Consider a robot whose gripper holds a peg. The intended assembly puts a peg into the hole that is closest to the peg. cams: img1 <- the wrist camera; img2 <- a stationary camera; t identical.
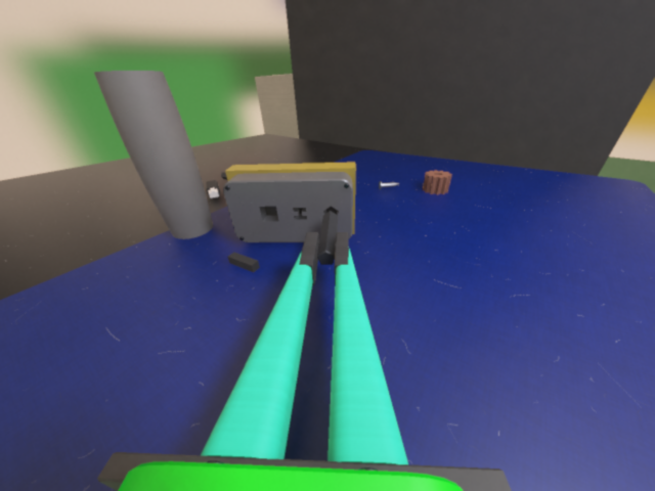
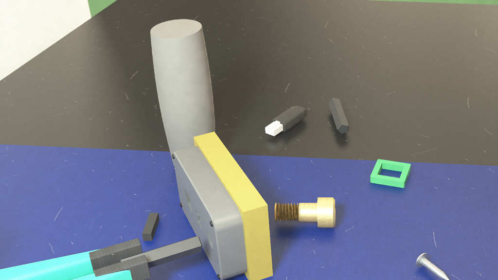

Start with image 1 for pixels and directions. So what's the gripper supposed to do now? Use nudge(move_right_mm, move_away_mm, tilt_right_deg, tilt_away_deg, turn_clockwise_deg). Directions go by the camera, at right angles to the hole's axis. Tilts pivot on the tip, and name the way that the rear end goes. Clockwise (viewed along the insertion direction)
nudge(0.1, 0.1, 0, 0, 0)
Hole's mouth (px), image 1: [331, 213]
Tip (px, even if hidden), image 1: [330, 217]
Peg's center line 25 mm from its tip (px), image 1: [329, 232]
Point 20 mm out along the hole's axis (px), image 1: [330, 224]
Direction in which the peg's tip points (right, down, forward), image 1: [0.04, -0.56, 0.83]
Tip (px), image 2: [200, 242]
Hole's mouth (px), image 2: [210, 239]
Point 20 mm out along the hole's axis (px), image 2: [184, 247]
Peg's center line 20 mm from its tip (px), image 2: [174, 250]
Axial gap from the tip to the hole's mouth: 7.8 mm
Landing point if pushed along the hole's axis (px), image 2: [210, 239]
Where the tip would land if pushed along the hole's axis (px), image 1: [331, 213]
